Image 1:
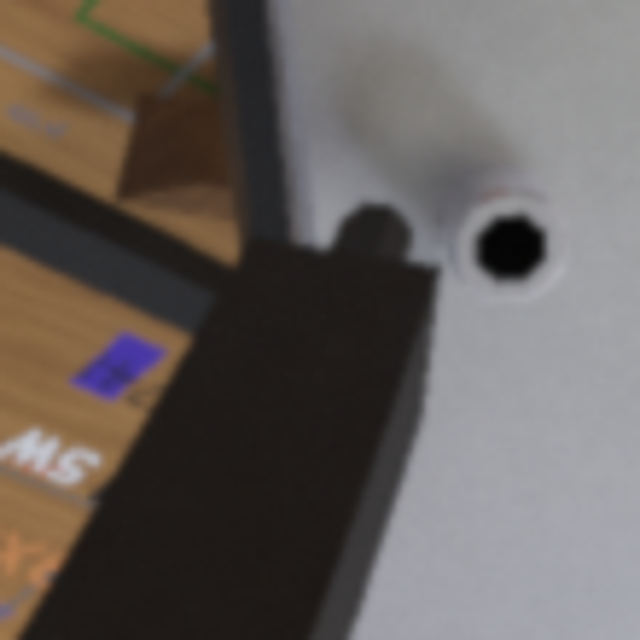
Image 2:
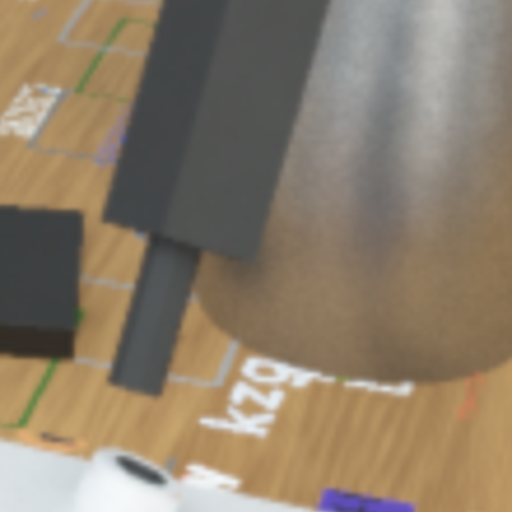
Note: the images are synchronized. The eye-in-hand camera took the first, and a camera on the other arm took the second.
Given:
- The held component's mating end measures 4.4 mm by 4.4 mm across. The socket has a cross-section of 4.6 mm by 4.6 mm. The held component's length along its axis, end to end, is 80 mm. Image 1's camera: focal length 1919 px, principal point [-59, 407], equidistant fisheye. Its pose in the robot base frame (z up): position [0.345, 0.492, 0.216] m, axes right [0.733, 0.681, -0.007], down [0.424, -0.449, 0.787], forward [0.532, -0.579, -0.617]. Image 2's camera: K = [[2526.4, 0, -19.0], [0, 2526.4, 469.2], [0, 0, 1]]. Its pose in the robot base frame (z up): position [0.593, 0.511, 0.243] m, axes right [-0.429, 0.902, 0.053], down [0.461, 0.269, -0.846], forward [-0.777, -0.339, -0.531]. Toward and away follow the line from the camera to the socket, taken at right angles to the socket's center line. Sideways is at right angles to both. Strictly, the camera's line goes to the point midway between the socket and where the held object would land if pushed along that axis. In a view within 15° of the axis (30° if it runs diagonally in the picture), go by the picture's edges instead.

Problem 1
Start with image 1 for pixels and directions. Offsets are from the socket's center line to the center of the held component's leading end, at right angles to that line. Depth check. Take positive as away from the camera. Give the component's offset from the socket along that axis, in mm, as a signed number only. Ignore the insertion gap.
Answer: -5.7
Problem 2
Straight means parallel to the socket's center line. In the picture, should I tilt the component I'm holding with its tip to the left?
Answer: Yes
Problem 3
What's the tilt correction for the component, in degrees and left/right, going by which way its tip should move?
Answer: 16° left
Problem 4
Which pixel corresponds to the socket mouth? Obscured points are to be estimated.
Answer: [510, 248]
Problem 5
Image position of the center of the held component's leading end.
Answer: [377, 235]
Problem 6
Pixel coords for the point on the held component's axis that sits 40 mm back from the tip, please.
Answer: [218, 601]
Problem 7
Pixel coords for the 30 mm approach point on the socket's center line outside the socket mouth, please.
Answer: [619, 483]
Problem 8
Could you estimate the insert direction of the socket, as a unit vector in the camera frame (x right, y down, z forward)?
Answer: [0.08, -0.46, 0.89]
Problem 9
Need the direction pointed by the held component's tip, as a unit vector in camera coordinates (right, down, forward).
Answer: [0.36, -0.47, 0.81]
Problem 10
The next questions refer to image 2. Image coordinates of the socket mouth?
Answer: [140, 471]
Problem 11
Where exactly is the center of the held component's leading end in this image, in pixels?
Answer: [133, 391]
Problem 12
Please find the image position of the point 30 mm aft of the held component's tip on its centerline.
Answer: [233, 42]
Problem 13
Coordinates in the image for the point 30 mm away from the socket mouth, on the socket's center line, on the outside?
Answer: [311, 138]
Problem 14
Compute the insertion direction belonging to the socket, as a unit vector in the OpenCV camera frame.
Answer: [-0.42, 0.86, 0.30]
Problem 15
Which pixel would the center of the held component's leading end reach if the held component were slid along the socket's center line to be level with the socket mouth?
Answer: [115, 426]
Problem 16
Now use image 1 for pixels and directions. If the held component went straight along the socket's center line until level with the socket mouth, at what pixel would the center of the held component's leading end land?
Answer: [370, 215]
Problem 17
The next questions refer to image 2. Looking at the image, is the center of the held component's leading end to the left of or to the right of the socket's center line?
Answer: Left
